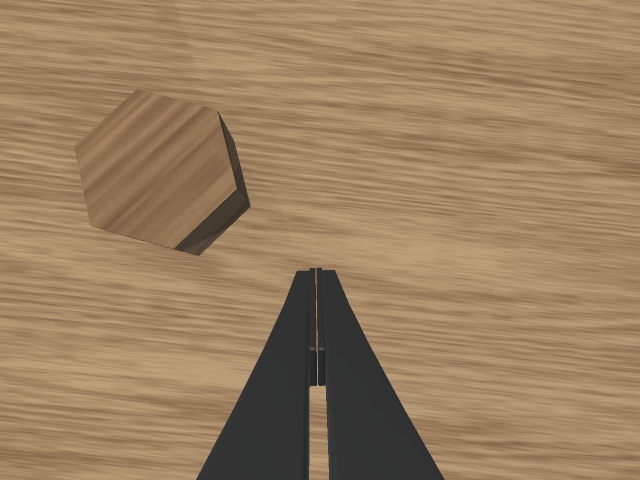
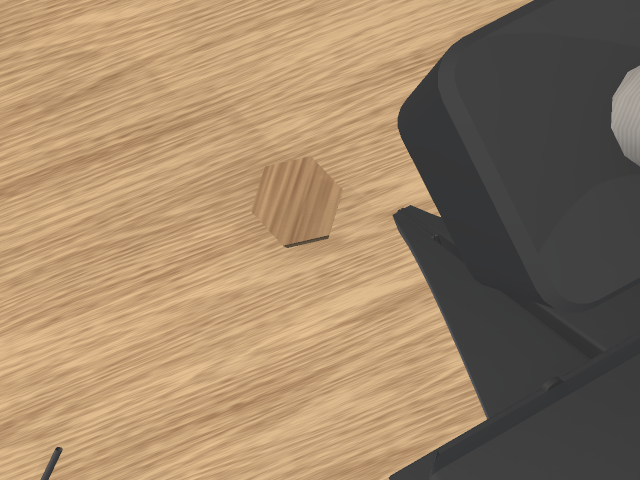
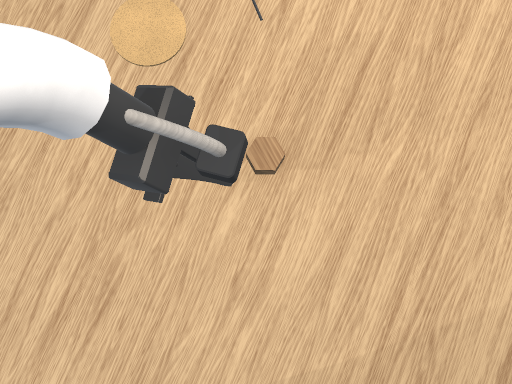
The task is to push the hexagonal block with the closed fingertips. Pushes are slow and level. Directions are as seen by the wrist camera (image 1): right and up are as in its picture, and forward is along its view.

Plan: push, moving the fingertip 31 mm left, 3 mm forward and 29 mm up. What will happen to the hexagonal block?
It slides, and turns counterclockwise by about 15° (seen from above).

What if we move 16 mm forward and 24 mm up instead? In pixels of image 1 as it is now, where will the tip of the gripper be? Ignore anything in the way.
[316, 198]

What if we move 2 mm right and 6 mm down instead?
[322, 305]

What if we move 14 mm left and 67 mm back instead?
[175, 350]

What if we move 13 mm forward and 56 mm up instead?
[316, 92]

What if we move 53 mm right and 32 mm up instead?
[511, 165]
